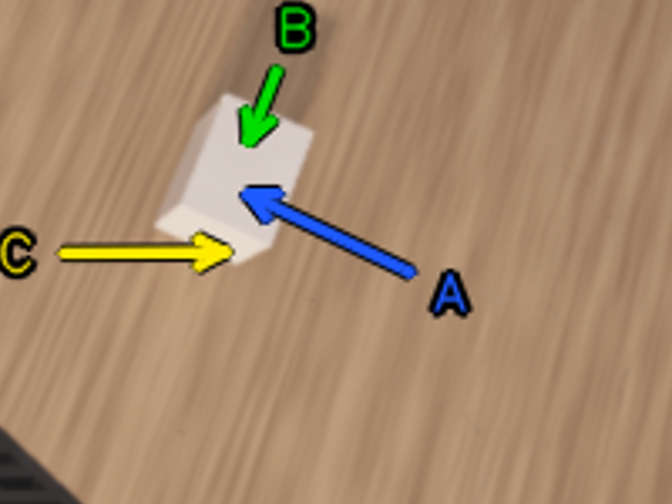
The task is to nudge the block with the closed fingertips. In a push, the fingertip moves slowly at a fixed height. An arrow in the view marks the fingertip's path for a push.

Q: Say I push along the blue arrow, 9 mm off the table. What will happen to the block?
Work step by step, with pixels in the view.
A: The push goes from (410, 272) to (248, 194).
In the view, it goes mostly left.
The center of mass is at (231, 180). Projected to the push's height, it's at (226, 183).
The push's line passes through the center of mass.
Pushing left, through the center of mass, slides it with almost no turn.
Answer: It slides along with almost no turn.
